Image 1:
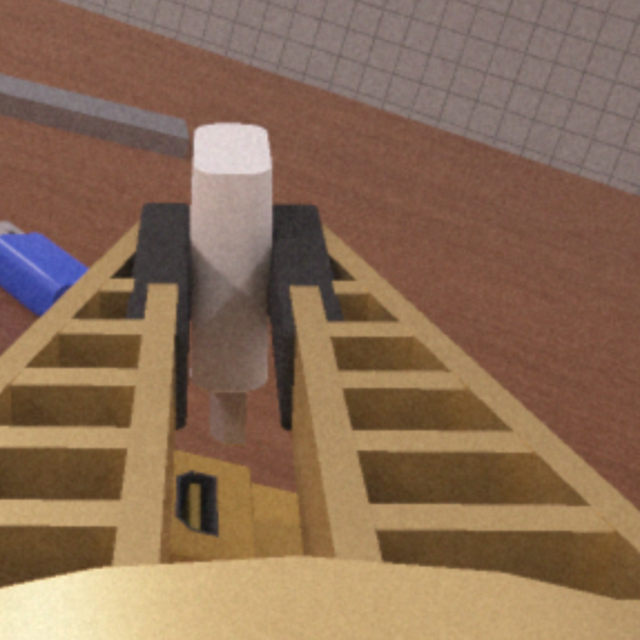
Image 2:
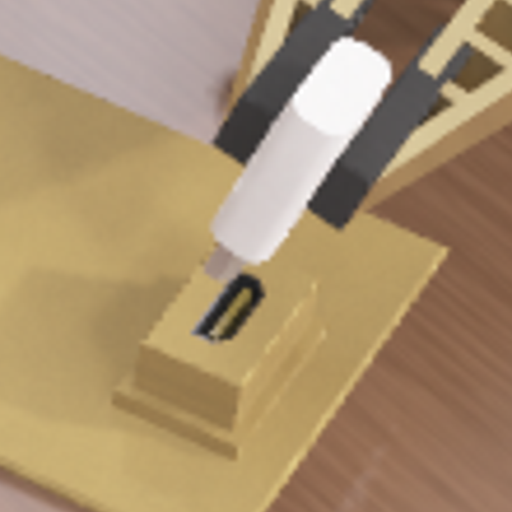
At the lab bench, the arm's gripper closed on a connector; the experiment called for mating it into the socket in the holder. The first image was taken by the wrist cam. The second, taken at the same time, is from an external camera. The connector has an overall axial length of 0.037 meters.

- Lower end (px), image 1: (226, 416)
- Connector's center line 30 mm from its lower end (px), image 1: (230, 203)
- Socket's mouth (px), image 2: (231, 308)
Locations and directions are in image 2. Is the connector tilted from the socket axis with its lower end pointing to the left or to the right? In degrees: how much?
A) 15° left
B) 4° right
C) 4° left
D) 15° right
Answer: A
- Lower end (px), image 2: (235, 252)
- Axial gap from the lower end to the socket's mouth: 12.4 mm
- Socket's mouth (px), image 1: (196, 500)
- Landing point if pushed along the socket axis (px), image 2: (223, 312)
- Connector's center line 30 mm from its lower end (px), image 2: (321, 120)
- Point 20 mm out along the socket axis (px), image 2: (251, 212)
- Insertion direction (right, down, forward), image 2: [-0.01, 0.62, 0.78]
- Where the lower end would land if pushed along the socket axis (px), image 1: (201, 497)
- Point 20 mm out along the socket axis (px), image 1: (237, 369)
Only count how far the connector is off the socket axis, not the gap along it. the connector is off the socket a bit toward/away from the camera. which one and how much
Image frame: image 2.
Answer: toward, 1.0 mm
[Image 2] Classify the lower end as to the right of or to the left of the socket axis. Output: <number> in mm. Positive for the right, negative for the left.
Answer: -1.1
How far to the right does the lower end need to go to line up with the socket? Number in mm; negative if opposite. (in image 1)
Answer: -0.5
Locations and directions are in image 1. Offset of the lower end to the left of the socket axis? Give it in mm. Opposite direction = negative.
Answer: -0.5
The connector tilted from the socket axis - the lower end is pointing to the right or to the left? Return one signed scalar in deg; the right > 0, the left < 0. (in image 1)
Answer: 14
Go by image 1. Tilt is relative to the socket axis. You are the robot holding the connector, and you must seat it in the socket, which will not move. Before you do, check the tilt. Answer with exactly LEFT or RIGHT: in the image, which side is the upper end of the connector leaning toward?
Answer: LEFT
